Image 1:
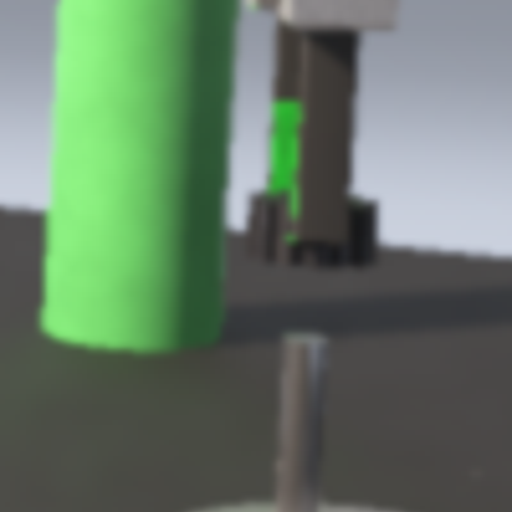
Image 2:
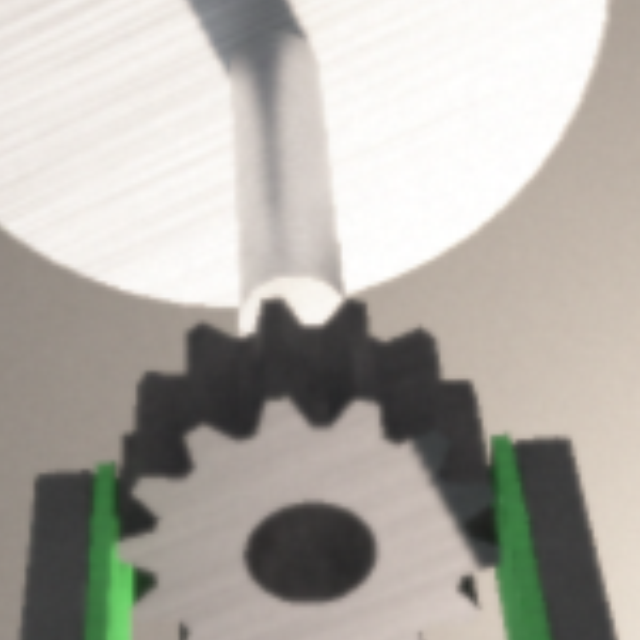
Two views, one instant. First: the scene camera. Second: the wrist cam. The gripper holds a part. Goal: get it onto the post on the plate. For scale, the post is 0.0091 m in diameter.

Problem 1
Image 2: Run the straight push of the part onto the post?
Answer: Yes. It's lined up and straight, so guide it straight on.
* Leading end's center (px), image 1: (310, 258)
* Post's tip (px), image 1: (306, 338)
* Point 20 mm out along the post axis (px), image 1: (311, 244)
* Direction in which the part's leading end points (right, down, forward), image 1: [-0.04, 1.00, 0.08]
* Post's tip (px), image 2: (294, 322)
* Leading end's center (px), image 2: (304, 446)
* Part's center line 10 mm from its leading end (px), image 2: (309, 529)
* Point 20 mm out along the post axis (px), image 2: (305, 469)
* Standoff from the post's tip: 17.0 mm
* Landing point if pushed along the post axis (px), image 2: (294, 323)
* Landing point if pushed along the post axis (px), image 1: (305, 338)
